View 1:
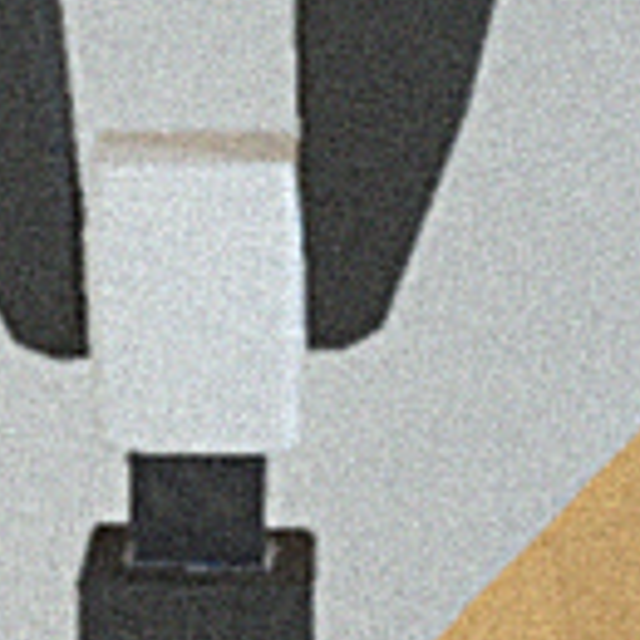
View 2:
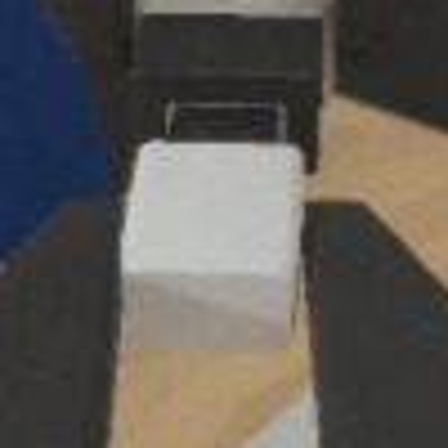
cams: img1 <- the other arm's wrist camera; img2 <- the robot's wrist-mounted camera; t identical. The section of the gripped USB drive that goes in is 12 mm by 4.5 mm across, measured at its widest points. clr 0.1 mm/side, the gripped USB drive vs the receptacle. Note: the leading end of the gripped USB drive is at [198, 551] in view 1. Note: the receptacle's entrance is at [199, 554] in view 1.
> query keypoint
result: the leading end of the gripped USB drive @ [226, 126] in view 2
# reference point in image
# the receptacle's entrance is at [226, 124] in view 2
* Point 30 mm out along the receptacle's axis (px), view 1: [199, 218]
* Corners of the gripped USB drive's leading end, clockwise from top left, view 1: [134, 537], [266, 540], [264, 565], [129, 562]
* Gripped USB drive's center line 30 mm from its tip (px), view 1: [195, 223]
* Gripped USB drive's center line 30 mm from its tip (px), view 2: [210, 275]
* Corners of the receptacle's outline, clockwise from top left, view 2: [171, 105], [281, 108], [280, 143], [172, 140]
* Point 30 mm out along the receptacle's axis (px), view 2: [209, 293]
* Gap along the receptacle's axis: 0.3 mm
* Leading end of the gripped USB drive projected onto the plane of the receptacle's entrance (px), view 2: [226, 124]
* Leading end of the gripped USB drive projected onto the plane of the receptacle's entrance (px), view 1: [198, 554]
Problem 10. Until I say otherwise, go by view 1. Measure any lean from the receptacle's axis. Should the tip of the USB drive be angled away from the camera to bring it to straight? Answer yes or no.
no
